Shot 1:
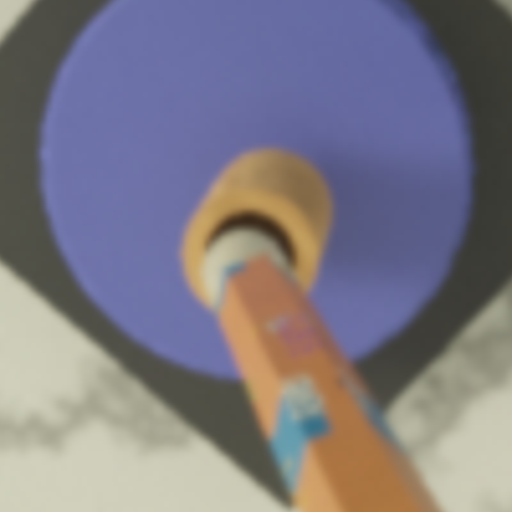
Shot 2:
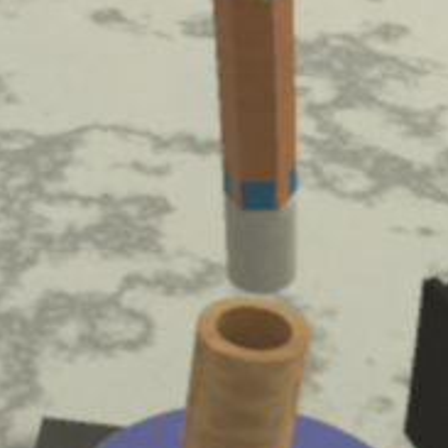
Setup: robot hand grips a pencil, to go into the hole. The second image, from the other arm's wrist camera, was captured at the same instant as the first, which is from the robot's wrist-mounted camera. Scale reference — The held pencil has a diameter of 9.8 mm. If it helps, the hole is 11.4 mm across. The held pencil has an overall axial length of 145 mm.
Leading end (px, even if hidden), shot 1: (243, 270)
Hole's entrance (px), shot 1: (250, 256)
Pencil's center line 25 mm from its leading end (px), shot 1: (267, 316)
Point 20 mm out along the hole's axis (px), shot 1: (234, 291)
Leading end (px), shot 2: (261, 277)
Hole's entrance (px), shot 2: (254, 327)
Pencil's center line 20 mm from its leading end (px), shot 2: (259, 156)
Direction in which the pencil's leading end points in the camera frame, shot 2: [0.16, 0.78, 0.60]
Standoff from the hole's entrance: 8.5 mm
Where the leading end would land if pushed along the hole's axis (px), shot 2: (254, 328)
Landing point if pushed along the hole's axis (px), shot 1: (250, 256)
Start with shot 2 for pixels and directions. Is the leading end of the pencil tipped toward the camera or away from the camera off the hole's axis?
Away
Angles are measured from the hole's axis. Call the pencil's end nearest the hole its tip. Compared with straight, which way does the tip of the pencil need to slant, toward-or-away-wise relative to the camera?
Toward the camera
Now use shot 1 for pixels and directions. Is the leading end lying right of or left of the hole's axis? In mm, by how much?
0.0 mm
